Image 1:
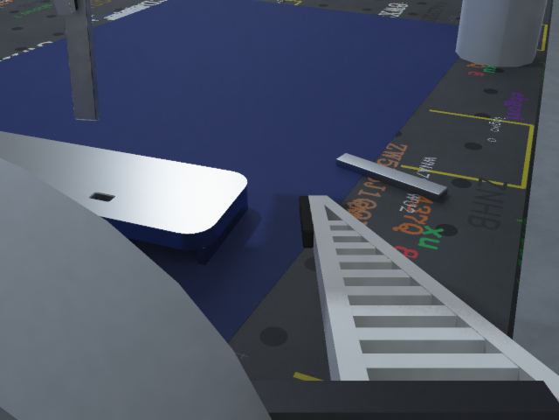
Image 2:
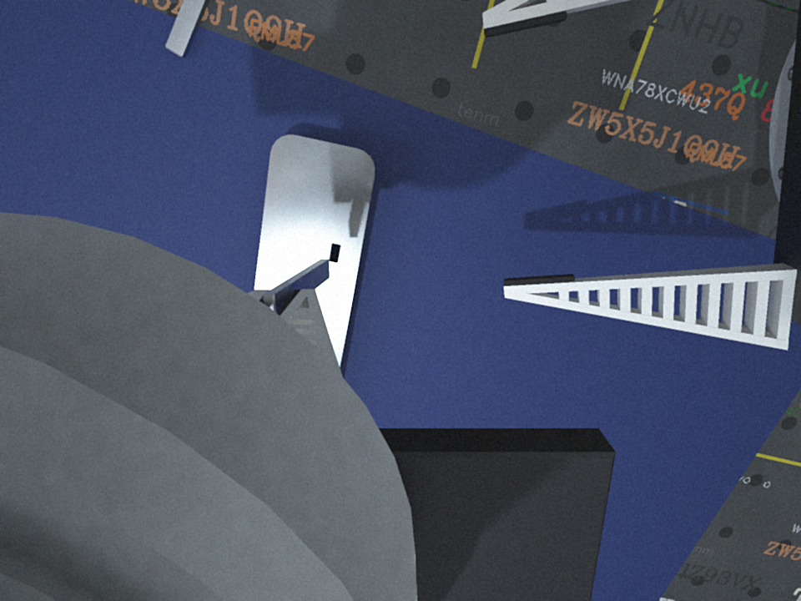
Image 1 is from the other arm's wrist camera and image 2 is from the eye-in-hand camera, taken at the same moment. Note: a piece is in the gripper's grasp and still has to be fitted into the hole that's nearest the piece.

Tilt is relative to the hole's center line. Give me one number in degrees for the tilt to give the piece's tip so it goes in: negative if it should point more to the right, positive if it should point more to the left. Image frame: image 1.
-4.6°
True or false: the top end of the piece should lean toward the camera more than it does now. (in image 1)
True
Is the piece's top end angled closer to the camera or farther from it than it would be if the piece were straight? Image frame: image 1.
It's angled farther from the camera.
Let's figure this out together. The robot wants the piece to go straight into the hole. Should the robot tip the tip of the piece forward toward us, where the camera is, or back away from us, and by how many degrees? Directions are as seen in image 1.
Back away from us, 8.5 degrees.
